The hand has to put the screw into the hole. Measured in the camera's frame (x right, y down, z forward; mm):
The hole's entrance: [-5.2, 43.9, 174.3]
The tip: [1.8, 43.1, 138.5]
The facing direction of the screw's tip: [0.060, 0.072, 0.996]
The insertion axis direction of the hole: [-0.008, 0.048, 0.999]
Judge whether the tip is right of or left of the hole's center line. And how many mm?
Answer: 6.7 mm right
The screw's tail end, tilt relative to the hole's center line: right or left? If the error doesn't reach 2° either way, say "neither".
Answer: Left
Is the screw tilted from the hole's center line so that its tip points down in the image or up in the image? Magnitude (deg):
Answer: 1° down
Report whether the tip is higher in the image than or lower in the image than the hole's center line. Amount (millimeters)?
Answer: 1.0 mm lower
